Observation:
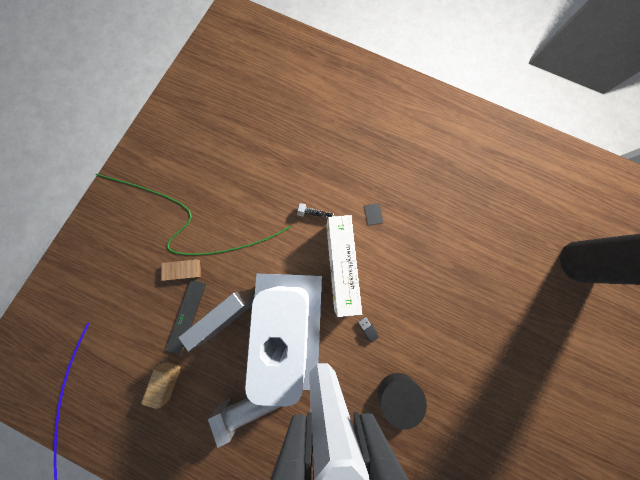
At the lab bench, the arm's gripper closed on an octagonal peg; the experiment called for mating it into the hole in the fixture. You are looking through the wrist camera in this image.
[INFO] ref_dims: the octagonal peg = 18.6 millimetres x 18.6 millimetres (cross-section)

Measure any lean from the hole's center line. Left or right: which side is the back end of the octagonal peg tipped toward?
Right
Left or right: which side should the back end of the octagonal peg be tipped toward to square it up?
Left
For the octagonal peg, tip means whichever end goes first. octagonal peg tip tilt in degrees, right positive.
-2.2
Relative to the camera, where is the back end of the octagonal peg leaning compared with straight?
Toward the camera
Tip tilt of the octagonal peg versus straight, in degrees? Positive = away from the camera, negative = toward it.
+2.1°
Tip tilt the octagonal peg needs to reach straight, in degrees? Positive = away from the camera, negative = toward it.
-2.1°
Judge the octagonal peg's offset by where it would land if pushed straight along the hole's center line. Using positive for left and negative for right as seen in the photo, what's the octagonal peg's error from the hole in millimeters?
-39.5 mm
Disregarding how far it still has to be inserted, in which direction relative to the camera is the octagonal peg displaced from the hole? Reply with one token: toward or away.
away
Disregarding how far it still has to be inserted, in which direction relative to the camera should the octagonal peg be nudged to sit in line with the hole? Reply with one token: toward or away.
toward
